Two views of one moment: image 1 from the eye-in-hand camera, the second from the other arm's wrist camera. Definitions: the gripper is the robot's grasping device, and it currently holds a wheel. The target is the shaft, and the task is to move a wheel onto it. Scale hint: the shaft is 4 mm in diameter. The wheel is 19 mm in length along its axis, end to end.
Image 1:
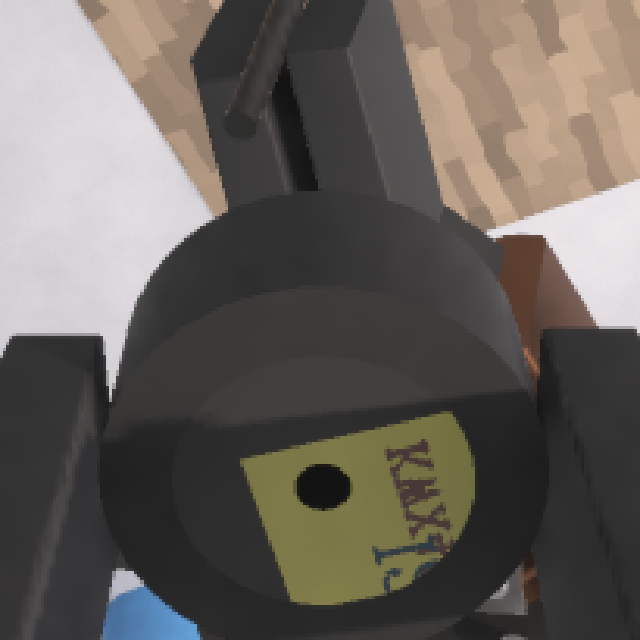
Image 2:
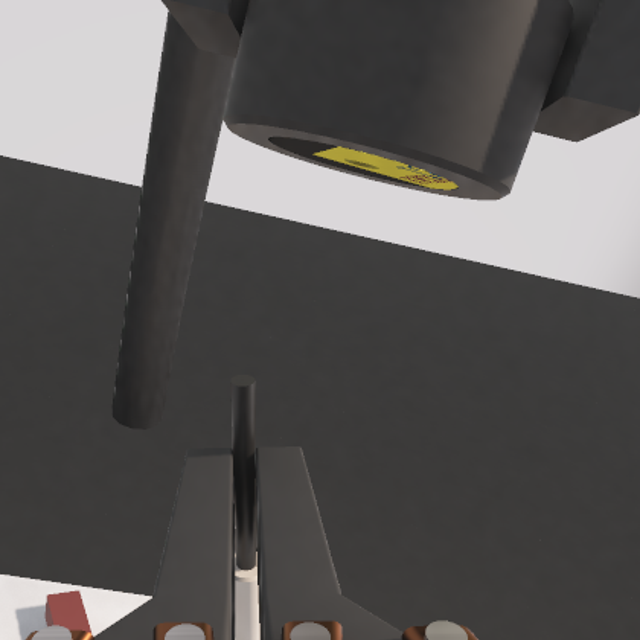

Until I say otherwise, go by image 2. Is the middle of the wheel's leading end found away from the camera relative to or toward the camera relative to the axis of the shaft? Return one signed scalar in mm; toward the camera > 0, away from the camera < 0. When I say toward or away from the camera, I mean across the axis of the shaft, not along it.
2.8

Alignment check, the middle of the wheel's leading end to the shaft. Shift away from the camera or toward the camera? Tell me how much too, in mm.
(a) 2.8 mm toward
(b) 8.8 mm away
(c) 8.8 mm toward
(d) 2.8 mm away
d

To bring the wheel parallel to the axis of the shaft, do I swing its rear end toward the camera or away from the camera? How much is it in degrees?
Toward, 16°

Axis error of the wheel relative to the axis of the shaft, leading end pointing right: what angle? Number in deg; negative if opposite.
-14

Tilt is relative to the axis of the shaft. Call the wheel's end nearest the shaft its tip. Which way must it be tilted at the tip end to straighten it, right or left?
right

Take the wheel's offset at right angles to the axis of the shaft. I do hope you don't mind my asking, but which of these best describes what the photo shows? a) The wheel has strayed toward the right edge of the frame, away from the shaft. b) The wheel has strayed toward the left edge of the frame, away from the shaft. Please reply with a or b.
a
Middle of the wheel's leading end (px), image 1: (321, 369)
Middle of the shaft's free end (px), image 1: (239, 126)
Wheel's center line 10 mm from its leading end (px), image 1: (322, 426)
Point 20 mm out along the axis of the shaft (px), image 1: (193, 245)
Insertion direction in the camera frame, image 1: [0.23, -0.72, 0.65]
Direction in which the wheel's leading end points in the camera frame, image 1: [0.03, -0.50, 0.87]
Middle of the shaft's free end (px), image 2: (242, 380)
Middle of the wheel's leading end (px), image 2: (361, 164)
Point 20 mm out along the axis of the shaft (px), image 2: (240, 261)
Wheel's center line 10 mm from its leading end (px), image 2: (386, 80)
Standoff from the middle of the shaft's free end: 33.8 mm
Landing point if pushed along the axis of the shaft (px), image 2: (344, 390)
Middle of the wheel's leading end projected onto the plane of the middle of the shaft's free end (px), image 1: (383, 146)

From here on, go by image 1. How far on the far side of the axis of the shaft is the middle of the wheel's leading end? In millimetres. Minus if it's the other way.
-4.0
